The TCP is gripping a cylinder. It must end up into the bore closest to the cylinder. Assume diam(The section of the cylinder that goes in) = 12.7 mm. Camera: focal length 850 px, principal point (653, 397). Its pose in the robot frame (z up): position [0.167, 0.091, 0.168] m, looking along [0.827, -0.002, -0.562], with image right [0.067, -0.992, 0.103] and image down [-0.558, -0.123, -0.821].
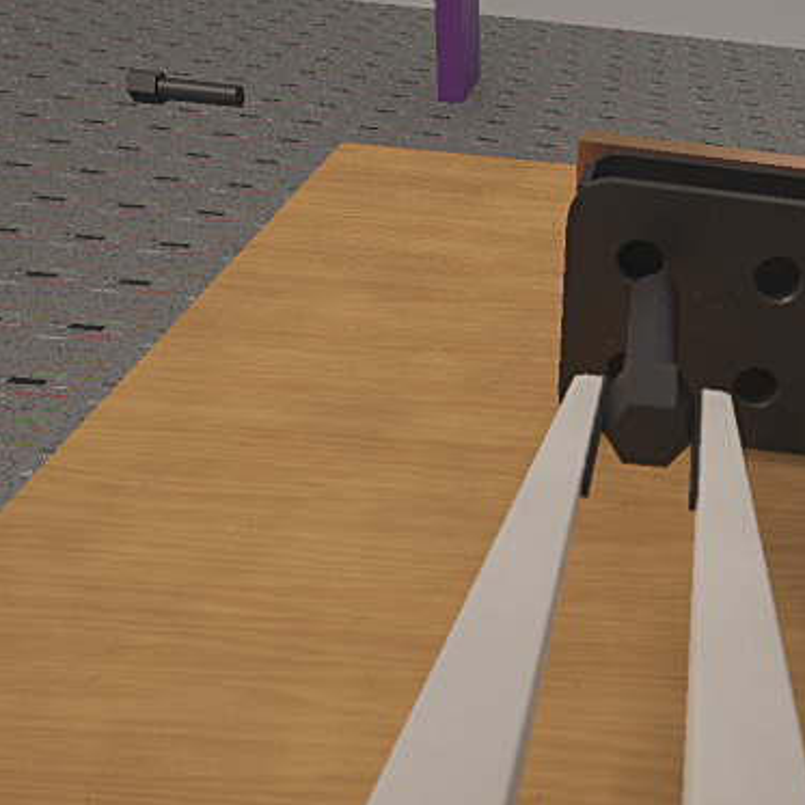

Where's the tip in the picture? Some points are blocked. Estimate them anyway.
(655, 295)
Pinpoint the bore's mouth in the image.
(640, 263)
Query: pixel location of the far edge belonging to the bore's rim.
(637, 284)
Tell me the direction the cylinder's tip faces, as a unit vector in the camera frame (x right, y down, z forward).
[0.03, -0.59, 0.81]
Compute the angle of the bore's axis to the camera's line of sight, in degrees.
25°
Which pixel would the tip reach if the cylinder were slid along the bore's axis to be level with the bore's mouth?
(659, 269)
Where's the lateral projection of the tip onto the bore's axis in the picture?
(635, 288)
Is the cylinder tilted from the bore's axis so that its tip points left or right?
Left
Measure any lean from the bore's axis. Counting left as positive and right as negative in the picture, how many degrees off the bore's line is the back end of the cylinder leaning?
-3°
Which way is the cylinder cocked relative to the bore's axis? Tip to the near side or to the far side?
Near side
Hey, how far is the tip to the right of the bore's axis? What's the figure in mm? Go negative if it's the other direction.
5.5
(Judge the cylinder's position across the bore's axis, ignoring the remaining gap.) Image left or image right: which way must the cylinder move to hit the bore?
Image left
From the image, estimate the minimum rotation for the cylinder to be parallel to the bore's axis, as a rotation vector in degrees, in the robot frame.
[0, 2, -2]
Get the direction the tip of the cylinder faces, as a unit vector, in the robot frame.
[1.00, 0.04, 0.03]
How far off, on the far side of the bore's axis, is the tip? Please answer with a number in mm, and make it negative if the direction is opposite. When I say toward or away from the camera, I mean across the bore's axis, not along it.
0.9
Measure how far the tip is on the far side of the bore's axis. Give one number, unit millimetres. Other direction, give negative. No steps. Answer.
0.9
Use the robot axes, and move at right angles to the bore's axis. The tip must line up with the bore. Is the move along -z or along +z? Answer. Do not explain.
+z
